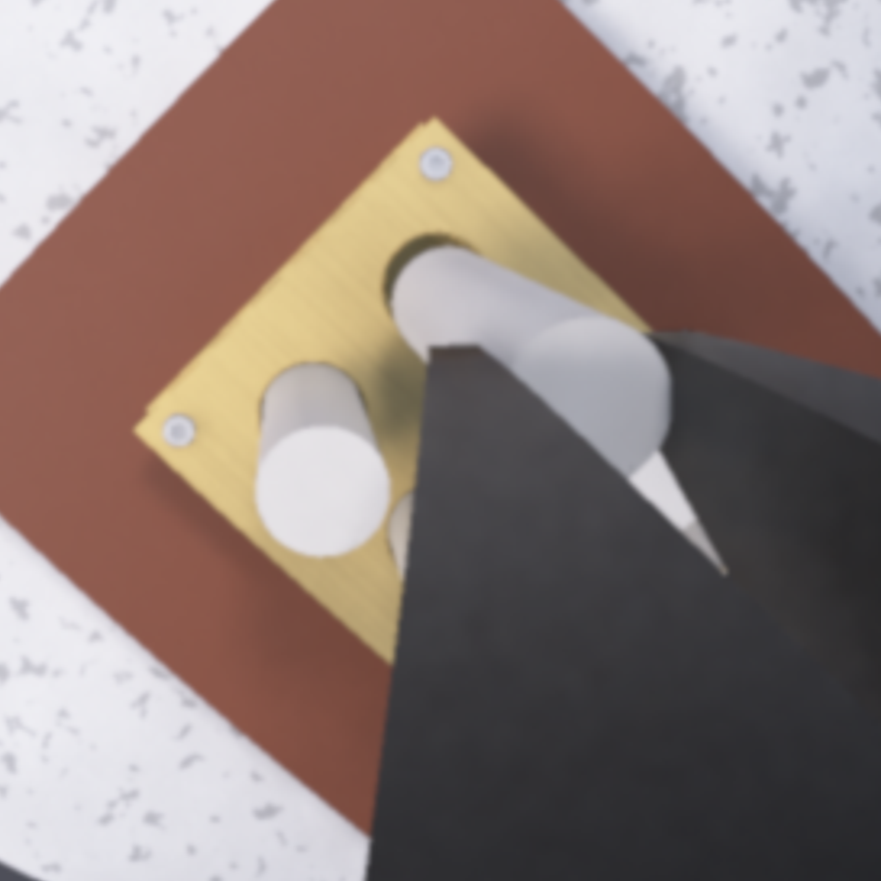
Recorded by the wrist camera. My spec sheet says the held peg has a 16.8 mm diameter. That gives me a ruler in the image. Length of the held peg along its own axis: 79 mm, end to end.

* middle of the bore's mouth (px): (436, 287)
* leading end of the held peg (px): (447, 302)
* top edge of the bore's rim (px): (436, 234)
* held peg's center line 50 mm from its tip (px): (520, 356)
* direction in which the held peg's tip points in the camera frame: [-0.08, -0.05, 1.00]
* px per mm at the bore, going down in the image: 5.9

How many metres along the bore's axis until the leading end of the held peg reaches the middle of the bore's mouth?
Hard to tell when looking along the axis: probably 0.0180 to 0.0410 m. A look from the side would help.
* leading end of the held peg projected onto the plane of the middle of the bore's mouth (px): (431, 291)

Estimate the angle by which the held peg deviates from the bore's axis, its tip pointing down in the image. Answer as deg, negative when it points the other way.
-2

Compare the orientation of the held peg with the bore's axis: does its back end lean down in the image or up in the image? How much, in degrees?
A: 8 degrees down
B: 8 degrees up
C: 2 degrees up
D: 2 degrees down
D

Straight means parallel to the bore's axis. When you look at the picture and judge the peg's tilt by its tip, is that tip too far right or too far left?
The tip is too far left.

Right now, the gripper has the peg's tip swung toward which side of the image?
Left
